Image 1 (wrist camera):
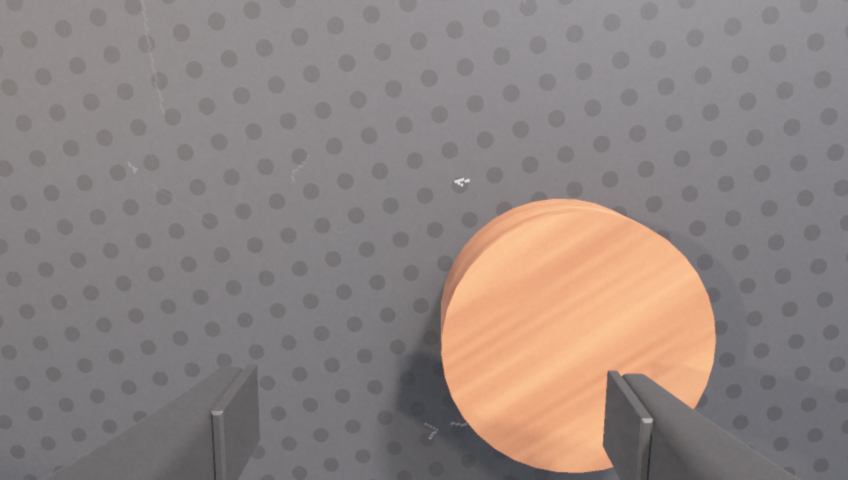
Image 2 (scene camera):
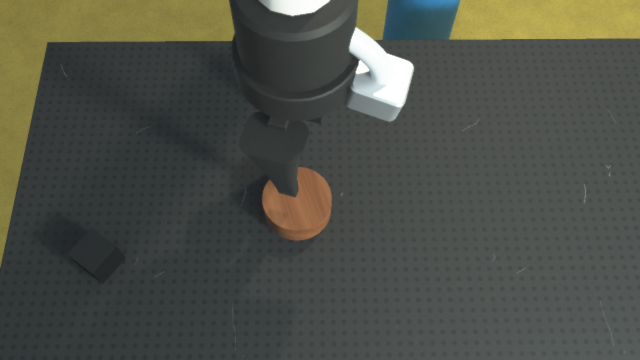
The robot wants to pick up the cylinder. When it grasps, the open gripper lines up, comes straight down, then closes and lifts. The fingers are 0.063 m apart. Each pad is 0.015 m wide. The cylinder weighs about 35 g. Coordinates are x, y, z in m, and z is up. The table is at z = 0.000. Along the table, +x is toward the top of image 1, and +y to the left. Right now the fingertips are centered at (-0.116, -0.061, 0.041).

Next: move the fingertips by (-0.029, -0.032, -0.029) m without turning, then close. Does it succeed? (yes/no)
no
